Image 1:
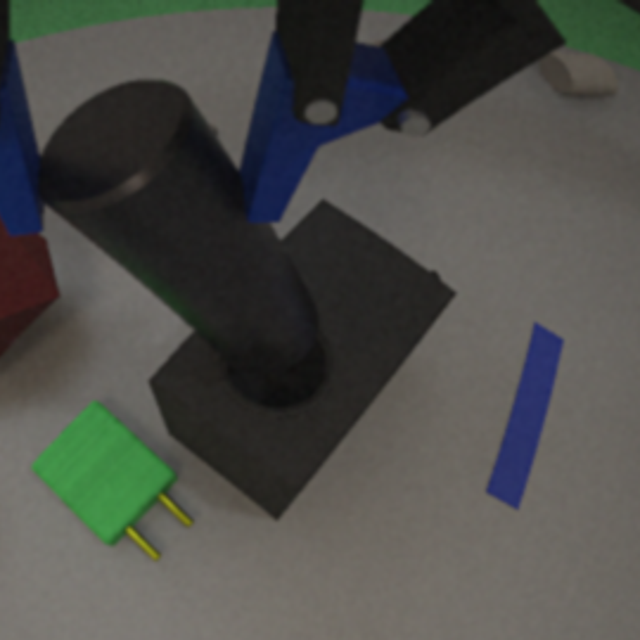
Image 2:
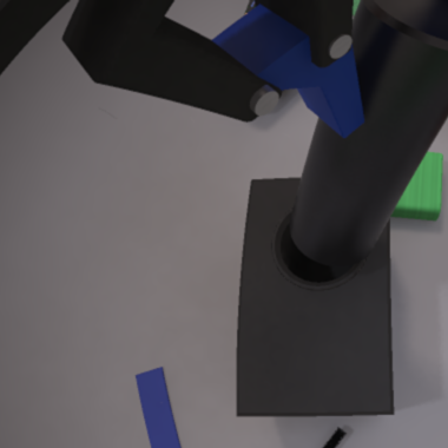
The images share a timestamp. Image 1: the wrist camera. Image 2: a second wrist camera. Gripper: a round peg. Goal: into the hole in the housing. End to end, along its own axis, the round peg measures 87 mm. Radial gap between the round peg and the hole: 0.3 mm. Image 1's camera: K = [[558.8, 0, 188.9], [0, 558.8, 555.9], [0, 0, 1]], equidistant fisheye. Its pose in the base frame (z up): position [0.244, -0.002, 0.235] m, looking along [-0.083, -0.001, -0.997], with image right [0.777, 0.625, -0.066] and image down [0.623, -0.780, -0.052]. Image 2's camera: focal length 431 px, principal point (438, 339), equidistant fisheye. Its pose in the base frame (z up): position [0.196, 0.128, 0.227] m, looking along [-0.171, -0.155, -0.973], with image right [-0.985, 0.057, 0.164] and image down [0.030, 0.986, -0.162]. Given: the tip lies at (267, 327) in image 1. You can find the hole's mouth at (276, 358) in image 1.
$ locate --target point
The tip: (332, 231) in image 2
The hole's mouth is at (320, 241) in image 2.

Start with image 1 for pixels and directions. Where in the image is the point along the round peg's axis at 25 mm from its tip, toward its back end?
(237, 288)
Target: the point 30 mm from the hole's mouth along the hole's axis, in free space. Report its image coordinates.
(285, 314)
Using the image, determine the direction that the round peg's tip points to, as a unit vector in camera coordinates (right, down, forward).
[0.43, 0.04, 0.90]
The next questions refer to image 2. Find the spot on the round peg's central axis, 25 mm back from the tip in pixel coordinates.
(350, 185)
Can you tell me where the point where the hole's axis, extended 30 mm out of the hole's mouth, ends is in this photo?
(311, 206)
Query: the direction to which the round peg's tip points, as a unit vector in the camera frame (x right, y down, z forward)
[-0.42, 0.39, 0.82]
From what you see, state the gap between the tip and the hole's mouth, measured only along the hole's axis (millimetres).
13
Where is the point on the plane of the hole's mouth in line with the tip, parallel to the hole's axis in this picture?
(334, 244)
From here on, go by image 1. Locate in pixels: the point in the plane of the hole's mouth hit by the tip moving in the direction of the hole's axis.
(264, 344)
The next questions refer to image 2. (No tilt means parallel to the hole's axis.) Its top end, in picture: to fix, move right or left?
left
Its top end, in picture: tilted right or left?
right
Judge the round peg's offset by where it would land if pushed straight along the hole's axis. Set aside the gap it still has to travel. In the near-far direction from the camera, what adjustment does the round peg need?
Move it farther from the camera.
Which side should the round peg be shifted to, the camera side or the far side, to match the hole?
The far side, 3 mm.
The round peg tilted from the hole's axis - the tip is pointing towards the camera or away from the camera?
towards
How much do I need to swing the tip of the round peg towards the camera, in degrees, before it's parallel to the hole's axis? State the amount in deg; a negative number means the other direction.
-10
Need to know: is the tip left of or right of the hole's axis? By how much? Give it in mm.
5 mm right
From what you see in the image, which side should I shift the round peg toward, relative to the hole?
The left
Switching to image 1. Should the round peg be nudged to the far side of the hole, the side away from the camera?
No
